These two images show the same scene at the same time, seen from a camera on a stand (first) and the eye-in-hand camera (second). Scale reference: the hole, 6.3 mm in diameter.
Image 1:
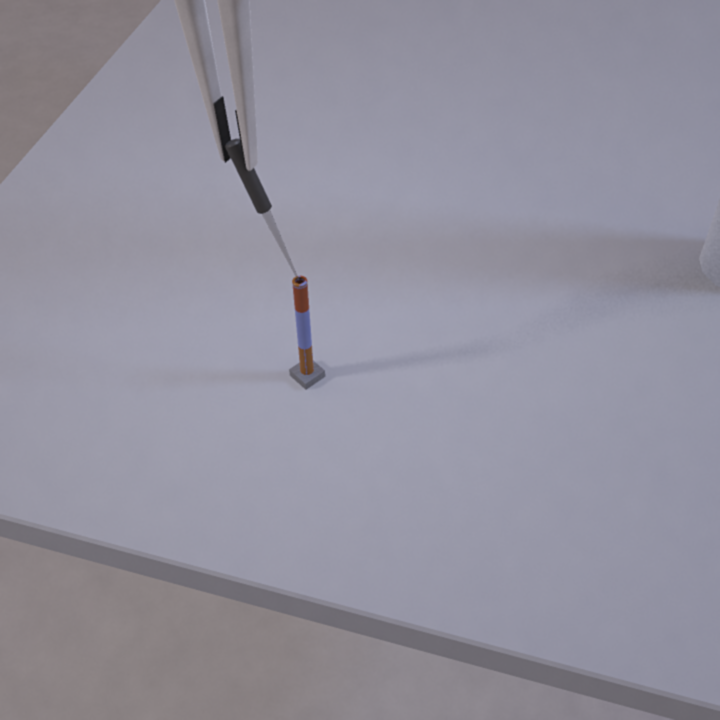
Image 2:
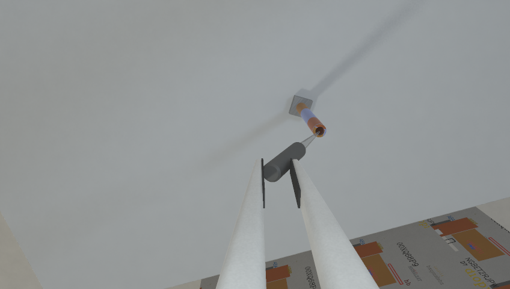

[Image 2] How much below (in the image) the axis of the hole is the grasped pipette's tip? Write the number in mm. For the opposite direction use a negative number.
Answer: 1
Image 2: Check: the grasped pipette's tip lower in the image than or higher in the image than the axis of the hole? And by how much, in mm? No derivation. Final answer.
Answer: Lower, 1 mm
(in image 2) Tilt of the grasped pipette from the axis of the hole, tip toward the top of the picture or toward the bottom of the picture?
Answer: Down
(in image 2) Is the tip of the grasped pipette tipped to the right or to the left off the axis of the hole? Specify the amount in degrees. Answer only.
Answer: Right, 26°
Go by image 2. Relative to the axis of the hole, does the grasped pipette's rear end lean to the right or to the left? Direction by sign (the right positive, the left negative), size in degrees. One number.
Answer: -26
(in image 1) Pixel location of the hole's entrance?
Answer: (299,280)
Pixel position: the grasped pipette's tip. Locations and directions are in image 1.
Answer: (298,280)
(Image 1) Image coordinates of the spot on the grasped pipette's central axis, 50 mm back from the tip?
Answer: (264,208)
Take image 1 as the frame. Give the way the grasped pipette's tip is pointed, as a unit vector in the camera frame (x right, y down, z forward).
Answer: [0.36, 0.78, 0.51]
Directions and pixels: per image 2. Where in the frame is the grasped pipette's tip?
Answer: (319,131)
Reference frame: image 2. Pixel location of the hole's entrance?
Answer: (319,131)
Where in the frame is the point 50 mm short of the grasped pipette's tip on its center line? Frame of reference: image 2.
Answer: (297,150)
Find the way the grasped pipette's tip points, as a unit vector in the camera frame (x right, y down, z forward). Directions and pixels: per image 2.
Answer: [0.40, -0.24, 0.88]
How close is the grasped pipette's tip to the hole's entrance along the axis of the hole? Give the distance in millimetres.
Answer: 0 mm
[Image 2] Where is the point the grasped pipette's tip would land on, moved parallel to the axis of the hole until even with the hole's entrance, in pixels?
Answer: (318,131)
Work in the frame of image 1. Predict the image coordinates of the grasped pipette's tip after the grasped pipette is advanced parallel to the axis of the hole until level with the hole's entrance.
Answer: (298,280)
